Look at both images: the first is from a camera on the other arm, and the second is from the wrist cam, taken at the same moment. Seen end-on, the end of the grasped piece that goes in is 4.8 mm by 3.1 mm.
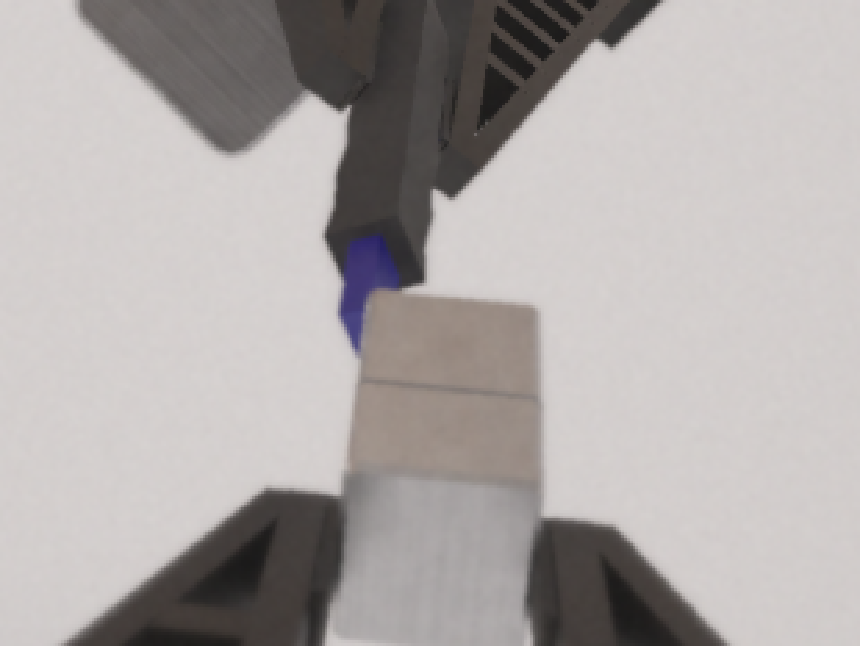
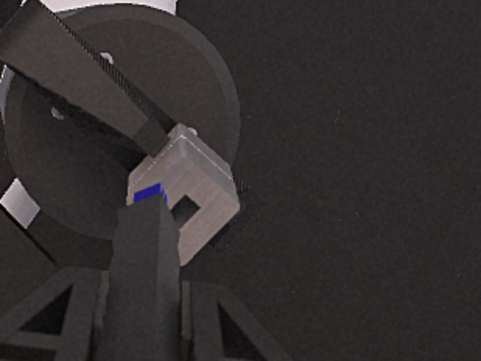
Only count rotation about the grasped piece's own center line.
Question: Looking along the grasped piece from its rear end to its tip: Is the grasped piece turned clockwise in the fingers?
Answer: no

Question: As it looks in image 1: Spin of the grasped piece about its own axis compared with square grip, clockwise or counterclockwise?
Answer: clockwise

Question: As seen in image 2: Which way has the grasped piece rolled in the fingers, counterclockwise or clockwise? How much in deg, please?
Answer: counterclockwise, 30°

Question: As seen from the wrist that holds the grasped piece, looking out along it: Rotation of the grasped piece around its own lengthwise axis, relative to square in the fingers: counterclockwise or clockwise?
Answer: counterclockwise
